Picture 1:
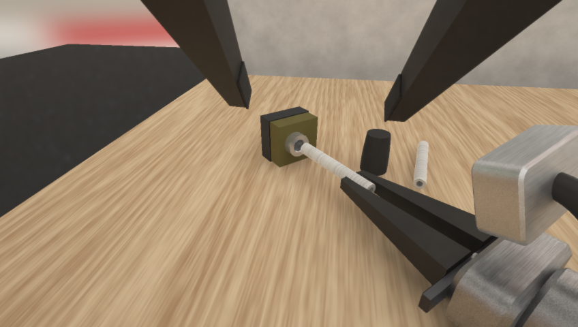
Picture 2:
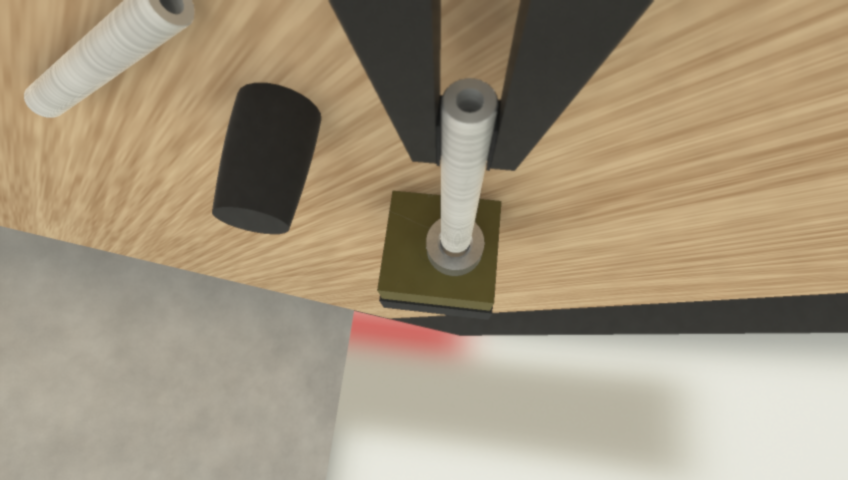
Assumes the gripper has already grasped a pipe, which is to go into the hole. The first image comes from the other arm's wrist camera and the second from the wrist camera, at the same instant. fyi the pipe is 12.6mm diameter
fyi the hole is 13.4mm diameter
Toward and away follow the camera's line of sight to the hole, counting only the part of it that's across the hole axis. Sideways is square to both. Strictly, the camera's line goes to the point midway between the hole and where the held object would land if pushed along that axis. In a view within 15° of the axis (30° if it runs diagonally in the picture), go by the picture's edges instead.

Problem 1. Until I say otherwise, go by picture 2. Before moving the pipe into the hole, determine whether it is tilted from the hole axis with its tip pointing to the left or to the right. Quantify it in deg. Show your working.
Tip at (455, 238)
50 mm back along its center line: (461, 187)
If it were straight, that would be at (460, 187)
The difference has a component of 0.0 px to the left
At about 3.19 px/mm, that's 0.0 / 3.19 = 0.0 mm
Its back end leans asin(0.0 / 50) = 0° that way
=> 0 deg

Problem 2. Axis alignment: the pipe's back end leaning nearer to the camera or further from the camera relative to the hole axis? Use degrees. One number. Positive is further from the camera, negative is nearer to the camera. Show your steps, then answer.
Tip at (455, 238)
50 mm back along its center line: (461, 187)
If it were straight, that would be at (460, 187)
The difference has a component of 0.3 px further from the camera
At about 2.9 px/mm, that's 0.3 / 2.9 = 0.1 mm
Its back end leans asin(0.1 / 50) = 0° that way
=> 0

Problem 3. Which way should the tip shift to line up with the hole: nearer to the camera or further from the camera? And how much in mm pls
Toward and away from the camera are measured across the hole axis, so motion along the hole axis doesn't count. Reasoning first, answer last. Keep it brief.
Picture 2: tip at (455, 238), hole at (455, 241)
Picture 1: tip at (305, 148), hole at (299, 145)
Let g be the gap along the axis, d the offset away from picture 2's camera, and s the offset to the right in picture 2
s ≈ 0.1 mm
In picture 2 it looks 1.5 mm out along the axis: 0.31 g + 0.95 d = 1.5
In picture 1 it looks 6.5 mm out along the axis: 0.7 g + 0.47 d - 0.54 s = 6.5
Solving: g = 10.6 mm, d = -1.9 mm
=> Further, 1.9 mm
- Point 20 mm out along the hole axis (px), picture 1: (310, 153)
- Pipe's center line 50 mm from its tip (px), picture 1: (336, 168)
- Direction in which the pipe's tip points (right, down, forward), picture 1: [-0.56, -0.42, 0.71]
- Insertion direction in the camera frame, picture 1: [-0.56, -0.42, 0.72]
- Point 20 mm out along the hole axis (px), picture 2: (456, 226)
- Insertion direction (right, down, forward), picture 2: [0.03, 0.32, 0.95]
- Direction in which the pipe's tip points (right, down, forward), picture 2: [0.03, 0.32, 0.95]
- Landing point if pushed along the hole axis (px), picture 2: (454, 246)
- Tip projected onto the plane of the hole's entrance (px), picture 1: (299, 144)
